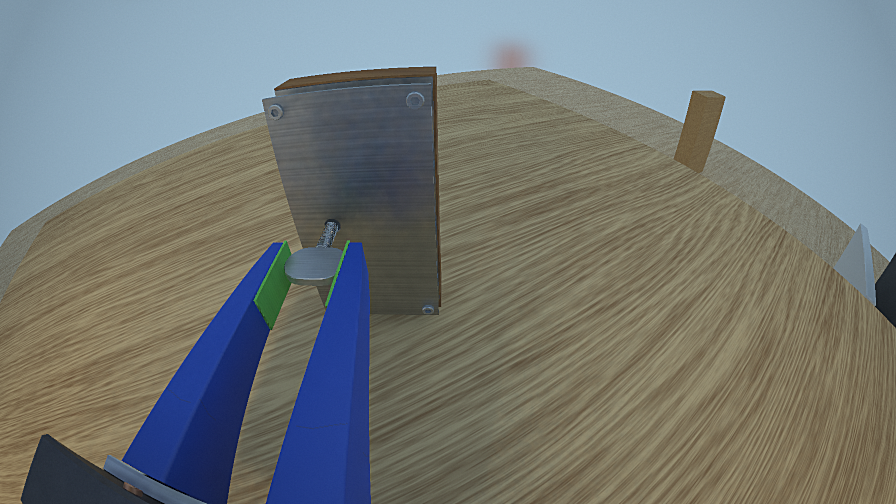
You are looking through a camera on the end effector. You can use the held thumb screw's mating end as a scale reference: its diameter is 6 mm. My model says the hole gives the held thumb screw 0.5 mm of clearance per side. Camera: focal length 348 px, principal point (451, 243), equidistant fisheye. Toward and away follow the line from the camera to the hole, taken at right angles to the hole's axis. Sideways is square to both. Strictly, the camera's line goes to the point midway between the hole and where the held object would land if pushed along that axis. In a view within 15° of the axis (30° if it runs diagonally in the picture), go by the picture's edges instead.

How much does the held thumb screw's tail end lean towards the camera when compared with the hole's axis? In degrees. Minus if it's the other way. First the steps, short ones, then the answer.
If it were straight, the held thumb screw would be seen about 41° from end-on
It's seen about 41° from end-on
Its tail end leans 41 - 41 = 0°
Answer: 0

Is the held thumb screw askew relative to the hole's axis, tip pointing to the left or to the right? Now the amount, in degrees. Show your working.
Tip at (332, 226)
30 mm back along its center line: (311, 274)
If it were straight, that would be at (312, 275)
The difference has a component of 0.5 px to the left
At about 2.61 px/mm, that's 0.5 / 2.61 = 0.2 mm
Its tail end leans asin(0.2 / 30) = 0° that way
Answer: 0 deg

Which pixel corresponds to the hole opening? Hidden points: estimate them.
(332, 225)

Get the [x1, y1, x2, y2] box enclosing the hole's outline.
[325, 219, 340, 231]

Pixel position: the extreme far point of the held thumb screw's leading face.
(330, 231)

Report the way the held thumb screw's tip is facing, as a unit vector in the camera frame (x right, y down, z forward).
[0.00, -0.63, 0.77]

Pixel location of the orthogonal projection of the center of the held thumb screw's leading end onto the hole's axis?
(332, 227)

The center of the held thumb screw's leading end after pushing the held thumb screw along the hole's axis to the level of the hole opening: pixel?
(332, 225)

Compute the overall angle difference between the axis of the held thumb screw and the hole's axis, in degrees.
0
